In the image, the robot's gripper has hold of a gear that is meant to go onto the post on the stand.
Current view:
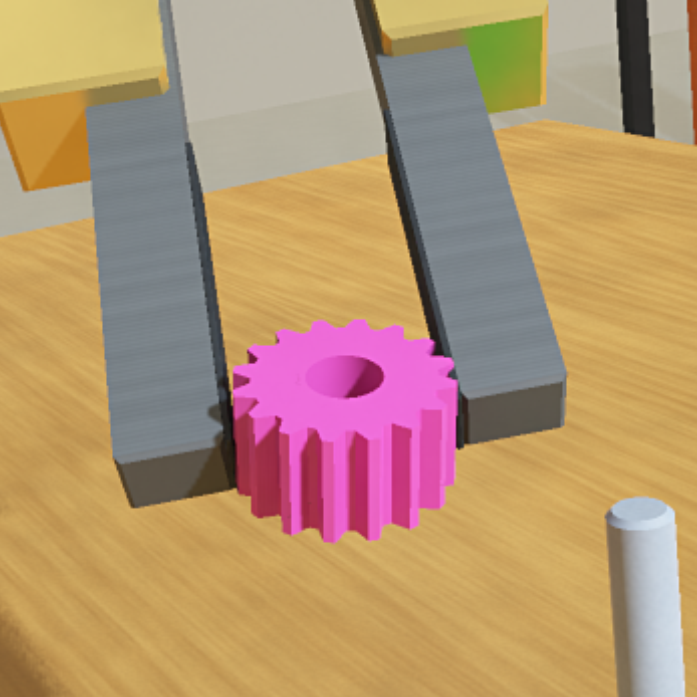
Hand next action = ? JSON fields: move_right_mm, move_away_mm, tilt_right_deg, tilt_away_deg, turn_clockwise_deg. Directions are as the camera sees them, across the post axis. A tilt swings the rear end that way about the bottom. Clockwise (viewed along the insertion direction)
{"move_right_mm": 32.3, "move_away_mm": 2.4, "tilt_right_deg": -6, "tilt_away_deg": 13, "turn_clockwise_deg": 0}
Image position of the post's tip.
(639, 508)
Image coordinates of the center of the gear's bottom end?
(345, 473)
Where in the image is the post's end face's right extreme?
(666, 506)
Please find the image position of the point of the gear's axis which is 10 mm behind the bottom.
(344, 397)
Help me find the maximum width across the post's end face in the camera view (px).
56
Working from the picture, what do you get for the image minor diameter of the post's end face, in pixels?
23
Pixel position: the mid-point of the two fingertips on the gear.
(347, 445)
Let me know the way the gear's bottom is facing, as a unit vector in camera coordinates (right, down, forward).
[-0.02, 0.89, 0.45]
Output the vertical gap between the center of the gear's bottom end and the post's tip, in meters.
0.0082
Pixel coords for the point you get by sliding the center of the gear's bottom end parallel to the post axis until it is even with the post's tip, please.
(352, 541)
